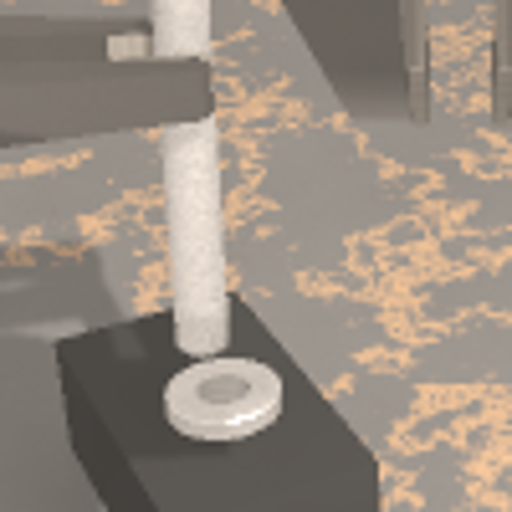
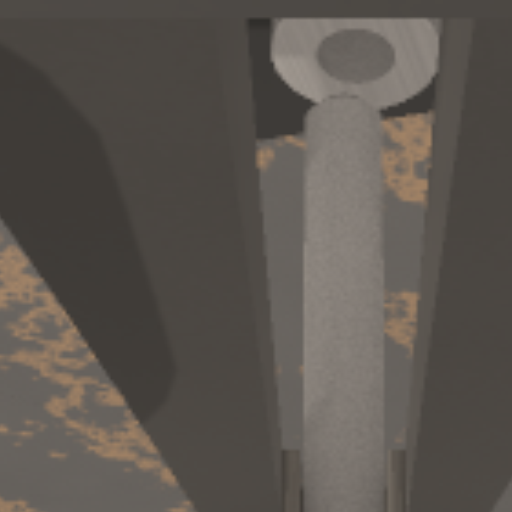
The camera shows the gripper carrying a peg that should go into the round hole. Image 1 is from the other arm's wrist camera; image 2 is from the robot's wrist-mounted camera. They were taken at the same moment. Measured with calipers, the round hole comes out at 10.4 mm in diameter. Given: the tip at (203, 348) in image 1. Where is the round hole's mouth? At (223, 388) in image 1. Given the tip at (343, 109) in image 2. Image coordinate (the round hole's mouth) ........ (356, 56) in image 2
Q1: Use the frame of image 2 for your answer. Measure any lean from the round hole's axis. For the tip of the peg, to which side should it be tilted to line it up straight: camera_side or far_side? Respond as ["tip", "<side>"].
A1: ["tip", "far_side"]

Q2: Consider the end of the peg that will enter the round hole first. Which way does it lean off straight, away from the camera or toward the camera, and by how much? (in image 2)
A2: Toward the camera, 2°

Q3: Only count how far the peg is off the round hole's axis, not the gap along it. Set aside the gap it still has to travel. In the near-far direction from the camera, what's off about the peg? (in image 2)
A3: It's too near the camera.

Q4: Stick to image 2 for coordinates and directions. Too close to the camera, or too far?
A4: Too close.

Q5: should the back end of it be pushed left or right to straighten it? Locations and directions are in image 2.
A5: left

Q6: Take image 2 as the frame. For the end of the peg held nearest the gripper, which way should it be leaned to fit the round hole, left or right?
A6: left
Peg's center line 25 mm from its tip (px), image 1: (195, 230)
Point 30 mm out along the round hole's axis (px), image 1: (209, 253)
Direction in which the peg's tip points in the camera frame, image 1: [-0.01, 0.89, 0.46]
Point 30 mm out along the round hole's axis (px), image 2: (348, 258)
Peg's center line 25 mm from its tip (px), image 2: (343, 287)
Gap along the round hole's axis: 10.4 mm
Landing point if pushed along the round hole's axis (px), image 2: (346, 40)
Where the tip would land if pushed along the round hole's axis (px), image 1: (208, 394)

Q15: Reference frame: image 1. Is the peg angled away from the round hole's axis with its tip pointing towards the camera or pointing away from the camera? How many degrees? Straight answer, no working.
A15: 2° towards

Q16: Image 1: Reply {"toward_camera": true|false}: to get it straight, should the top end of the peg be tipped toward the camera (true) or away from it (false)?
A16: {"toward_camera": true}
